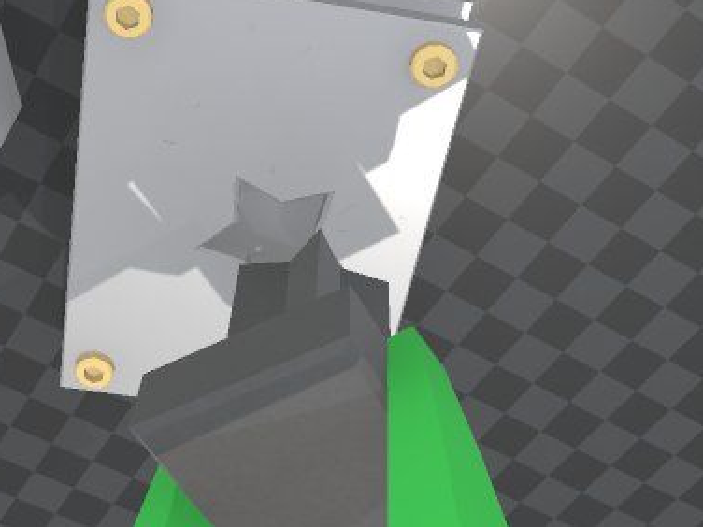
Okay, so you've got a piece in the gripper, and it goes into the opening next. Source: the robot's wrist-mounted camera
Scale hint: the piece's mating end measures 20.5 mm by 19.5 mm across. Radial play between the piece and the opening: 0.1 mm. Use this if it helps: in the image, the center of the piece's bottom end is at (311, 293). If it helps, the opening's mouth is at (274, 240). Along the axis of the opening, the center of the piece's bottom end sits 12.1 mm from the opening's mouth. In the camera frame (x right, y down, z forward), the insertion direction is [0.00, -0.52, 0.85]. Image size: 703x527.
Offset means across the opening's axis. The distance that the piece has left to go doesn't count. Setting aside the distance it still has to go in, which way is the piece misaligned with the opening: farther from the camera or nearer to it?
Farther

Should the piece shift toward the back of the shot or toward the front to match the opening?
Toward the front

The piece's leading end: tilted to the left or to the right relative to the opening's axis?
Right

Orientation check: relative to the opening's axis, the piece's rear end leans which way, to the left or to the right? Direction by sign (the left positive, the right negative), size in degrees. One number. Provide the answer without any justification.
3

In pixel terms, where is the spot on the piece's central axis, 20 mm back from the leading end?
(304, 388)

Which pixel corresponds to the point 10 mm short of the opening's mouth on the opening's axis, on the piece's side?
(272, 279)

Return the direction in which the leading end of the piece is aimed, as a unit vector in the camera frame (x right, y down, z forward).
[0.05, -0.51, 0.86]

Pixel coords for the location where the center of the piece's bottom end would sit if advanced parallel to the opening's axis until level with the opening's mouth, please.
(310, 244)

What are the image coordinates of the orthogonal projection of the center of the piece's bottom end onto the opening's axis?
(272, 288)

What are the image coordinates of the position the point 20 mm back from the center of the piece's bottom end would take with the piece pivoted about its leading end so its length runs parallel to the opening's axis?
(312, 389)
